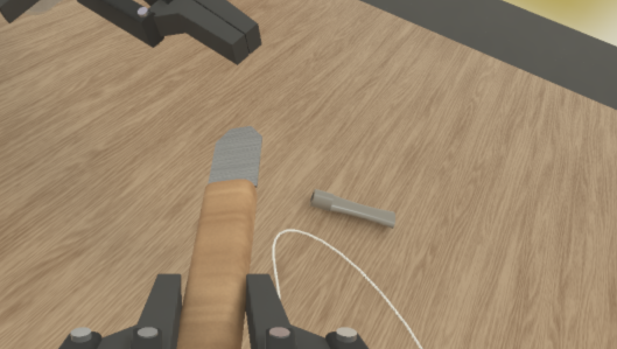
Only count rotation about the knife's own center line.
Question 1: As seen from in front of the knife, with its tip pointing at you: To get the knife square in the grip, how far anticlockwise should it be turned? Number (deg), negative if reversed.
+16
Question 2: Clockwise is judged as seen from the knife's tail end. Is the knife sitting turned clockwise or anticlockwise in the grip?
Anticlockwise
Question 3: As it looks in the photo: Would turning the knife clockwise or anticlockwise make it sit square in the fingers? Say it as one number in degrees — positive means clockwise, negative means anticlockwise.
+16
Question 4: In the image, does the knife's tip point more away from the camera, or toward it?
Away
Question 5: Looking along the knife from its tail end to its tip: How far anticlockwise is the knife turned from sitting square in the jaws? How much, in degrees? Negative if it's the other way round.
+16
